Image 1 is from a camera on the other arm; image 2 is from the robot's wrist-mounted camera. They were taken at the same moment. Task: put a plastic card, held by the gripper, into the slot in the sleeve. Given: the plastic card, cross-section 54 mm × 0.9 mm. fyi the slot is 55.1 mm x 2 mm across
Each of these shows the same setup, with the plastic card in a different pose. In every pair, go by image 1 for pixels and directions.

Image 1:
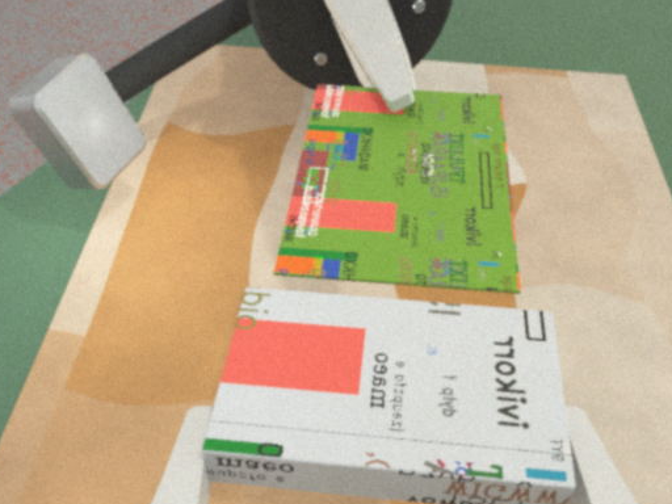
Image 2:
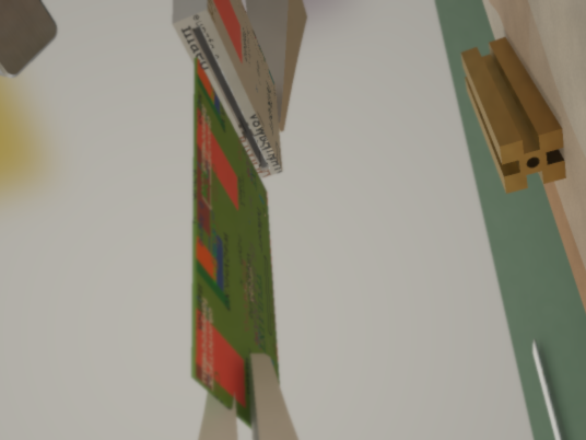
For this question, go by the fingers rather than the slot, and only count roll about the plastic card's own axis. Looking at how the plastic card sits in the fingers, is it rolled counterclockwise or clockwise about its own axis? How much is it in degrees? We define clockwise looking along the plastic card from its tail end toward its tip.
Counterclockwise, 26 deg
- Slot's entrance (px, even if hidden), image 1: x=394, y=316

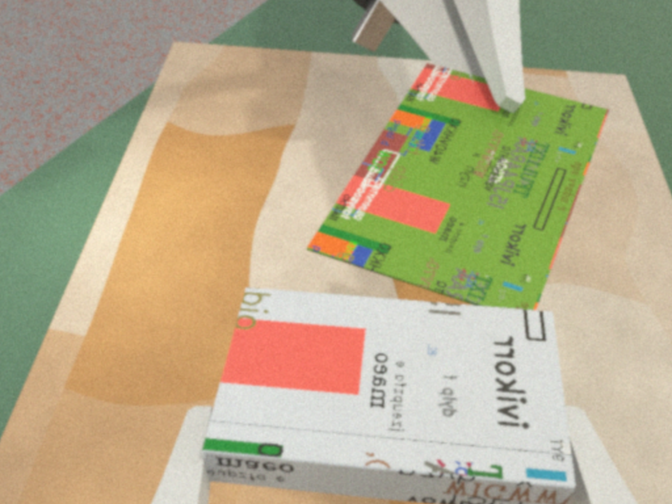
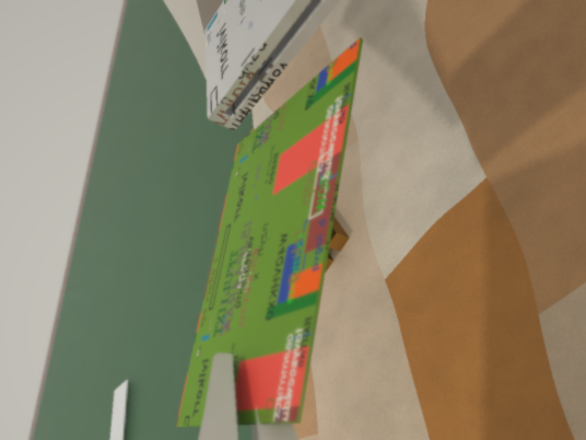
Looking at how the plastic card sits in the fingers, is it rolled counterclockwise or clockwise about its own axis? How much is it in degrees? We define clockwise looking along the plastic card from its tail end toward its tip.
Clockwise, 25 deg
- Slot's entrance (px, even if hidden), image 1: x=394, y=316

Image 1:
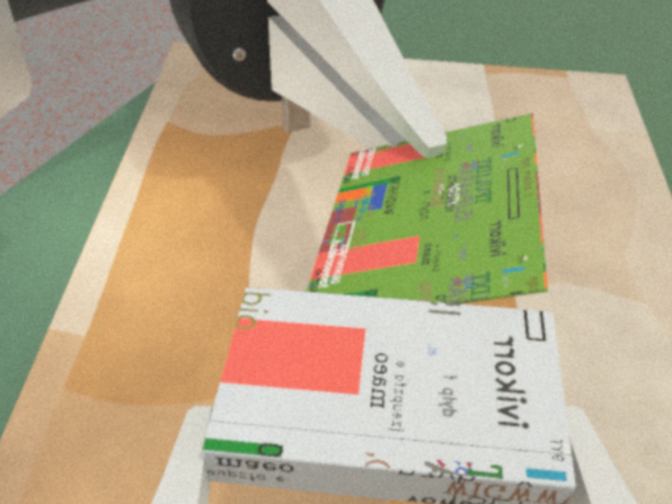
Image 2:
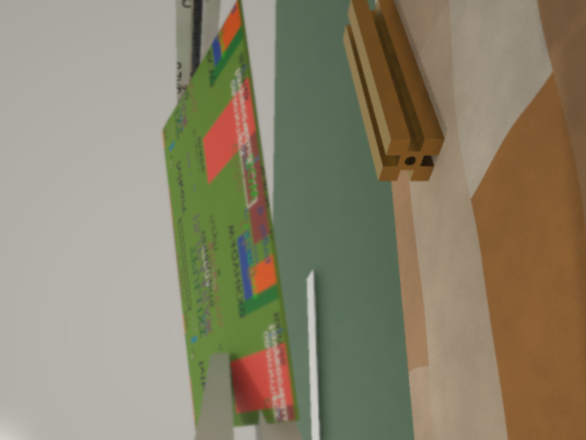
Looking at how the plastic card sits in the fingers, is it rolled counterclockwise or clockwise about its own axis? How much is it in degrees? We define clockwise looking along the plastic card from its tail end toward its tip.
Clockwise, 19 deg
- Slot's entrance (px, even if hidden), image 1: x=394, y=316

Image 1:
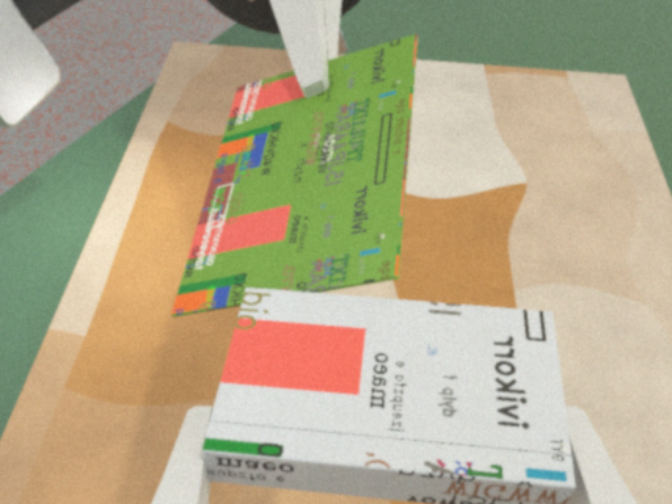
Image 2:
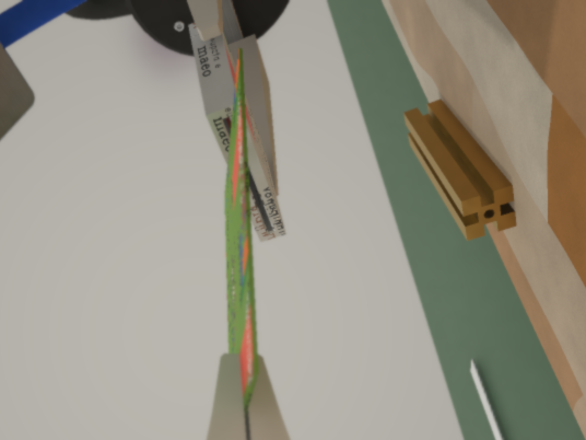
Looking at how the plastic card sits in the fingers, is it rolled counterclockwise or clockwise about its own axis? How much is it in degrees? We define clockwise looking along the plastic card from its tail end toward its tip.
0 deg
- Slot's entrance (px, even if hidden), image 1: x=394, y=316

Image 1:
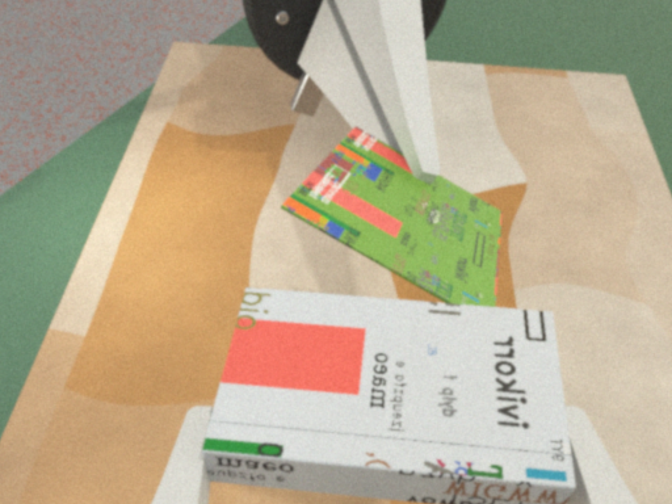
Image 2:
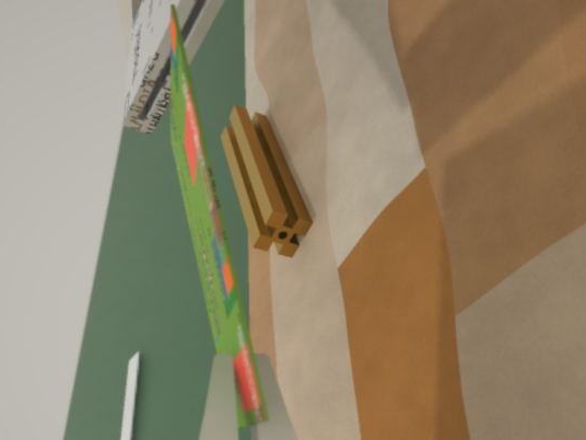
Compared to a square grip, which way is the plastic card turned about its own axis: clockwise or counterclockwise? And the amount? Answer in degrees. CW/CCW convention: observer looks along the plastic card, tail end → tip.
Clockwise, 1 deg
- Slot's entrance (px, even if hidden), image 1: x=394, y=316
